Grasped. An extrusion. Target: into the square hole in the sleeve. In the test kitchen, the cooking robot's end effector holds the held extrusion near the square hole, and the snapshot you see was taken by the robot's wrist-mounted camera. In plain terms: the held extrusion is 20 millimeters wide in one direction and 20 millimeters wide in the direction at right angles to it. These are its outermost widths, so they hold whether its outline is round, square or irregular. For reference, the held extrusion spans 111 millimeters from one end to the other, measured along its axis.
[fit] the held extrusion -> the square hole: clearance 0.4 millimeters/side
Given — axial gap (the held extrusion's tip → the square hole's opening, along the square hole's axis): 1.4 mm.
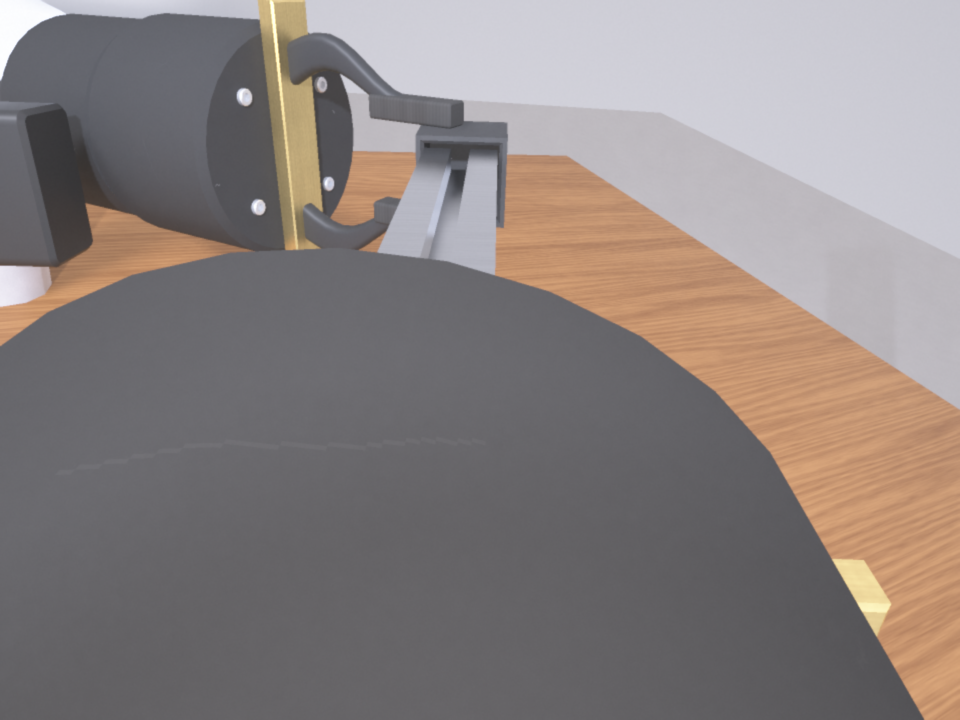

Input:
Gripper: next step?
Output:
It's lined up and straight, so slide it straight in.
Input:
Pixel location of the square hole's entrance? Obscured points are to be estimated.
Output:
(460, 182)
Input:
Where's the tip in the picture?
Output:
(460, 185)
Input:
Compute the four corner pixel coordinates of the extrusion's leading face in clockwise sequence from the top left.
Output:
(424, 147), (497, 150), (494, 221), (425, 219)
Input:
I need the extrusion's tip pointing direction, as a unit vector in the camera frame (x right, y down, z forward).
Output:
[0.03, -0.48, 0.88]
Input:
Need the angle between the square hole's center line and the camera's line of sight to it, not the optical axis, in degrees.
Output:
14.8 degrees
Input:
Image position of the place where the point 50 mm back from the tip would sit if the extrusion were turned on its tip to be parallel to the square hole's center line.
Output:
(448, 245)
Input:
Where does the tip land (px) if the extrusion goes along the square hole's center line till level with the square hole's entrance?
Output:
(460, 184)
